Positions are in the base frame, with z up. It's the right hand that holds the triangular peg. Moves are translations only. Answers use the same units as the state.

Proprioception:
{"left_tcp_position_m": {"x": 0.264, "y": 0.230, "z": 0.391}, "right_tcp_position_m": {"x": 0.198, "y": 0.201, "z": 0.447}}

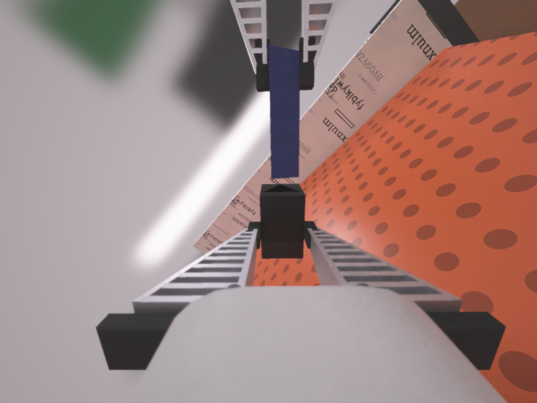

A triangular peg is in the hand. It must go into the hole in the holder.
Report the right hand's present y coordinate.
0.201
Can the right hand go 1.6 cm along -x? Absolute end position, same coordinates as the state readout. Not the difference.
{"x": 0.182, "y": 0.201, "z": 0.447}
